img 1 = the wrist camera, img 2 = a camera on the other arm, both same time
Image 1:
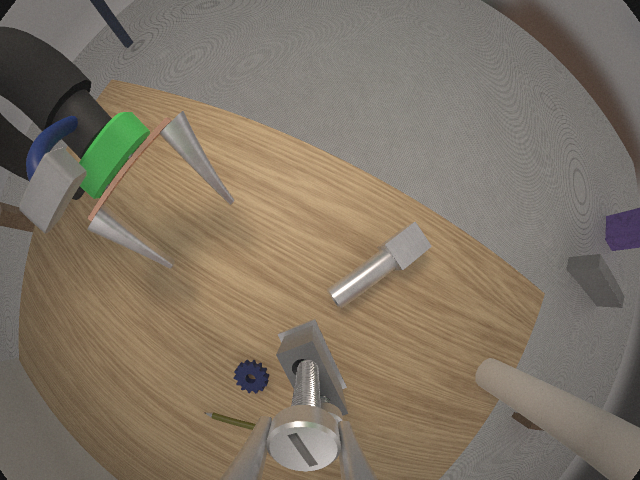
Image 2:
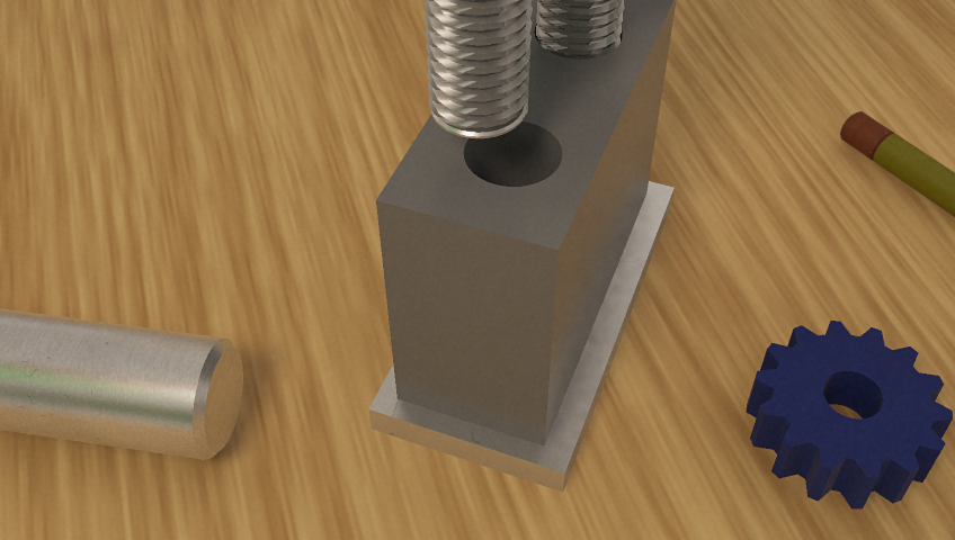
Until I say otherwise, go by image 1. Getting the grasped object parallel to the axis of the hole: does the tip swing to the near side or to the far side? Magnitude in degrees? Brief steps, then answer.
If it were straight, the grasped object would be seen about 23° from end-on
It's seen about 24° from end-on
Its tail end leans 24 - 23 = 1° to the far side, so its tip points to the near side
So: Far side, 1°
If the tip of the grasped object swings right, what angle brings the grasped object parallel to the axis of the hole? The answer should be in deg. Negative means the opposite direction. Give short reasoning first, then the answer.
Tip at (308, 369)
50 mm back along its center line: (306, 395)
If it were straight, that would be at (306, 394)
The difference has a component of 0.0 px right
At about 1.38 px/mm, that's 0.0 / 1.38 = 0.0 mm
Its tail end leans asin(0.0 / 50) = 0° that way
So: 0
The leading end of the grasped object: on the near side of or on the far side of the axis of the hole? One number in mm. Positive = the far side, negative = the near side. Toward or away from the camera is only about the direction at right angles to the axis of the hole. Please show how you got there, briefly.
Image 1: tip at (308, 369), hole at (302, 368)
Image 2: tip at (478, 109), hole at (512, 152)
Let g be the gap along the axis, d the offset away from image 1's camera, and s the offset to the right in image 1
s ≈ 5.4 mm
In image 1 it looks -0.2 mm out along the axis: 0.4 g + 0.92 d - 0.03 s = -0.2
In image 2 it looks 8.5 mm out along the axis: 0.75 g + 0.45 d + 0.49 s = 8.5
Solving: g = 10.6 mm, d = -4.6 mm
So: -4.6
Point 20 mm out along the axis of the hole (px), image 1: (301, 377)
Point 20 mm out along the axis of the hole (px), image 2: (514, 75)
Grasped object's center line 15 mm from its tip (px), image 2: (478, 47)
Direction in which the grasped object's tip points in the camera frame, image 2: [0.00, 0.67, 0.74]
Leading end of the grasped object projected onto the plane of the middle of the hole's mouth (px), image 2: (479, 149)
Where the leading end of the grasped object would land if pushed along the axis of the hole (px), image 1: (308, 364)
